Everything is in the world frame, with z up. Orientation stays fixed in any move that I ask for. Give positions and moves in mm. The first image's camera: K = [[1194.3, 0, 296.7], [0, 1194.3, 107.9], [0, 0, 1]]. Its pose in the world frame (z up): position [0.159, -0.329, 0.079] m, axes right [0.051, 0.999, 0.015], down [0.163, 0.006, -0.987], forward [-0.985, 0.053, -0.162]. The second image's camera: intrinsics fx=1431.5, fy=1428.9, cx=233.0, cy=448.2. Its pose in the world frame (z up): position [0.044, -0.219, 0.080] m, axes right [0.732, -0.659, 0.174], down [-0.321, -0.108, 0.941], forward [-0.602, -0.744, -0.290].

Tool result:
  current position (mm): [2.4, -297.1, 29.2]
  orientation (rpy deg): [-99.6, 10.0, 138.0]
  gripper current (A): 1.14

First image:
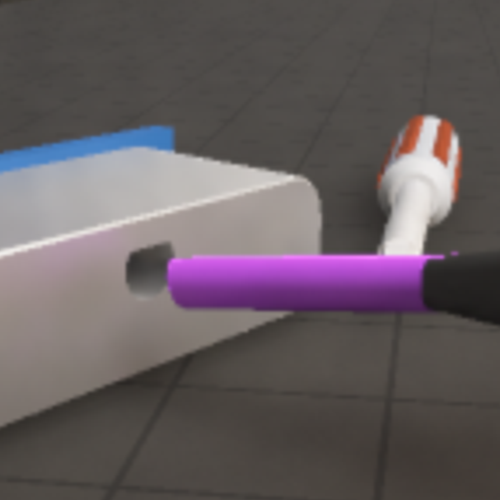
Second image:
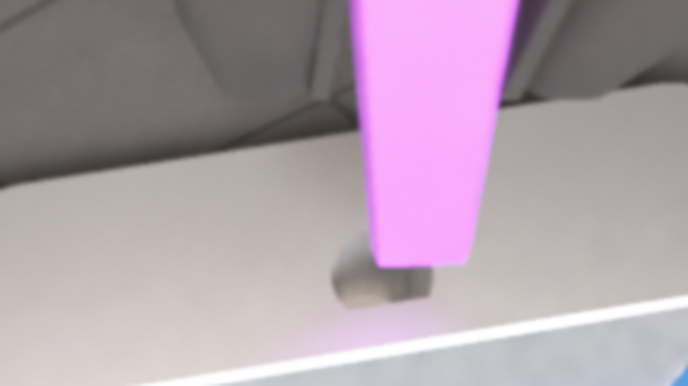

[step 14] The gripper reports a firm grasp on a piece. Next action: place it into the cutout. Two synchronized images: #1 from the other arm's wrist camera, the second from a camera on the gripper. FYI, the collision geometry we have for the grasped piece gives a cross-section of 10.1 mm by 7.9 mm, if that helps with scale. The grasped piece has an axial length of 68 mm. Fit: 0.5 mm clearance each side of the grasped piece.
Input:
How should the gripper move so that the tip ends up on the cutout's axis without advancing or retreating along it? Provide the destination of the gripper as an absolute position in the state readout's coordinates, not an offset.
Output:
[0.4, -295.3, 28.2]
